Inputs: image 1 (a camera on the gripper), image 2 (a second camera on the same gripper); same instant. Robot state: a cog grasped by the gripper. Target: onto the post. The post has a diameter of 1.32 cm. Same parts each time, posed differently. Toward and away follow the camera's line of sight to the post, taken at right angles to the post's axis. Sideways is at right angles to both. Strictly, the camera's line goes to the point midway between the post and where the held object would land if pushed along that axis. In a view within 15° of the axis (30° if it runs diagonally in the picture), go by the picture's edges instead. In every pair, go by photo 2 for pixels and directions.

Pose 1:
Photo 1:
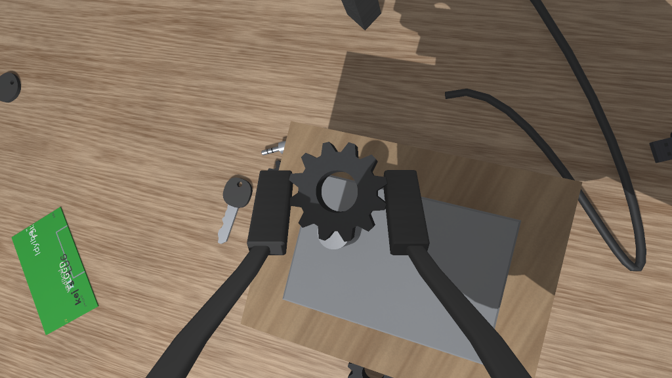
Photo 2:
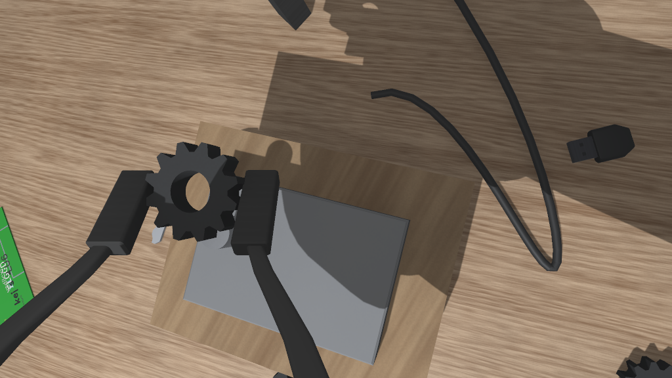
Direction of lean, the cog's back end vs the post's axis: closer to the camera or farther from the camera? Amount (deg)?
Closer, 4 deg
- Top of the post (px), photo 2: (214, 232)
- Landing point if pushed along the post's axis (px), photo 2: (232, 194)
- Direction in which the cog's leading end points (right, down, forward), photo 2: [0.16, 0.01, 0.99]
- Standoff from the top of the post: 20.3 mm

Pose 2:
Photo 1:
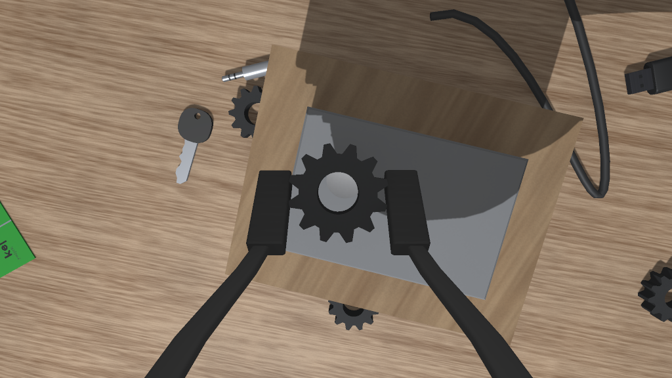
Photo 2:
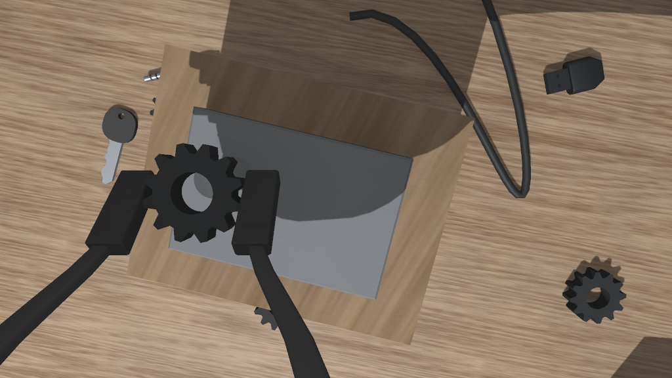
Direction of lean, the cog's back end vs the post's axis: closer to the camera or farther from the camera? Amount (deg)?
Closer, 4 deg
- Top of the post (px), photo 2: (212, 180)
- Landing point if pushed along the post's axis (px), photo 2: (206, 190)
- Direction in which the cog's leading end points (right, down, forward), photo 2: [0.01, -0.05, 1.00]
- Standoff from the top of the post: 4.5 mm

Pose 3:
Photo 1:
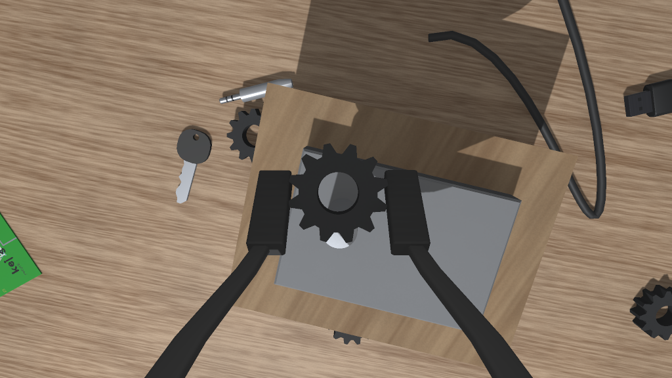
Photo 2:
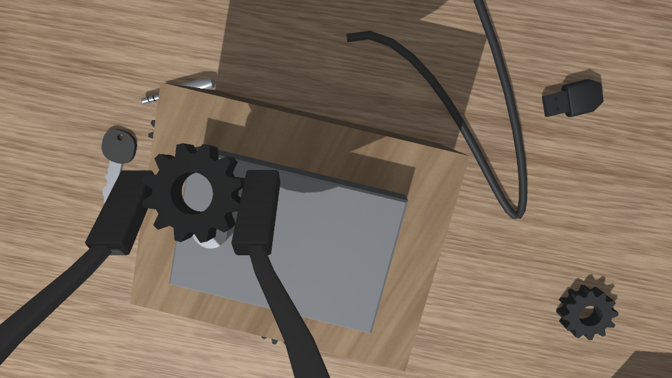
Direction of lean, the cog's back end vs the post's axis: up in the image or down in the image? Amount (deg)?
Up, 8 deg
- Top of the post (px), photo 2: (209, 231)
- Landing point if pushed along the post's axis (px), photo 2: (206, 189)
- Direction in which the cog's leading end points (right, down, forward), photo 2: [0.01, -0.05, 1.00]
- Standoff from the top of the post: 4.2 mm

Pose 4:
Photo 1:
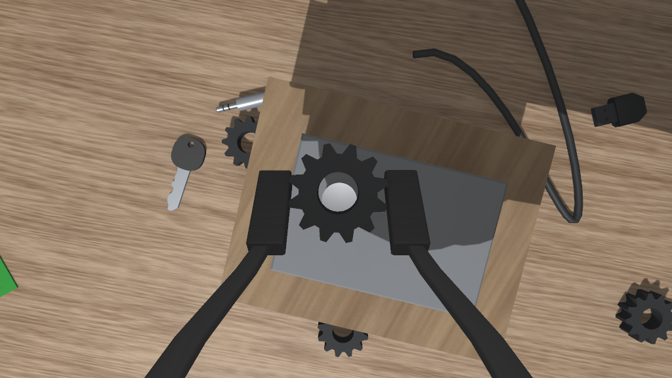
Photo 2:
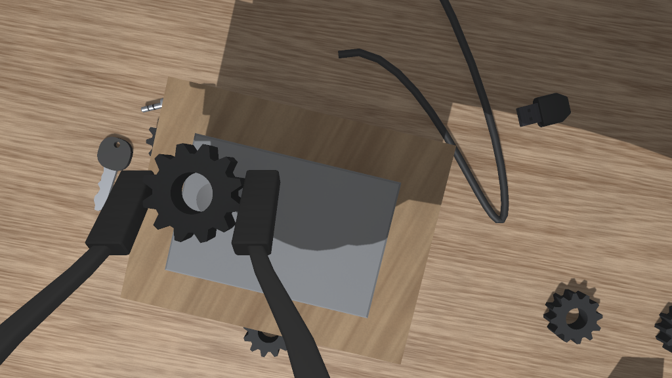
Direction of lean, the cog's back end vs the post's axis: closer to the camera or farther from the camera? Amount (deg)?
0 deg
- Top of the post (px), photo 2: (213, 200)
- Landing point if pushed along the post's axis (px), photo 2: (212, 190)
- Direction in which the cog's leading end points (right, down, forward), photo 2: [0.01, -0.05, 1.00]
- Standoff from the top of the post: 12.0 mm

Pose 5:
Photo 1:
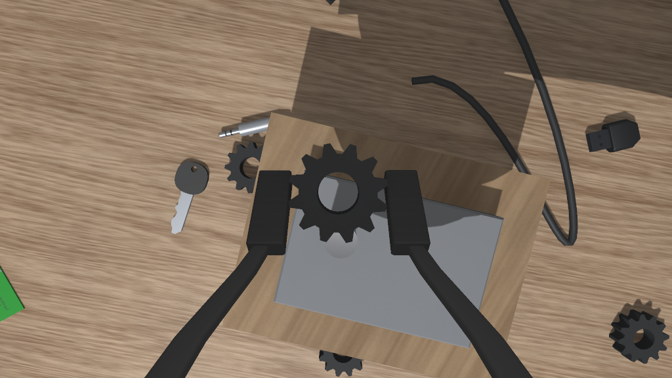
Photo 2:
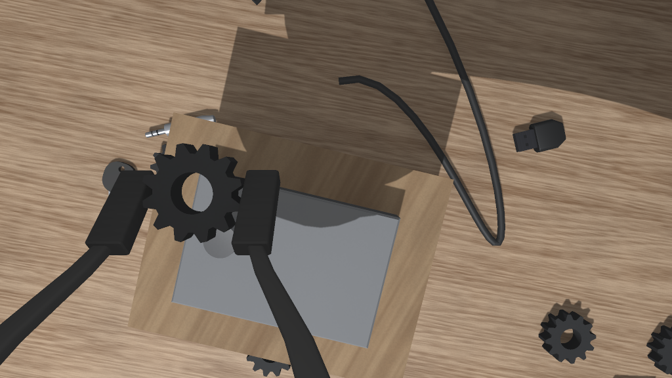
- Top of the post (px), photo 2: (219, 241)
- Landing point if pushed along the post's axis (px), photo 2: (216, 189)
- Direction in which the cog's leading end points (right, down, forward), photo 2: [0.01, -0.05, 1.00]
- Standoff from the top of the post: 16.6 mm
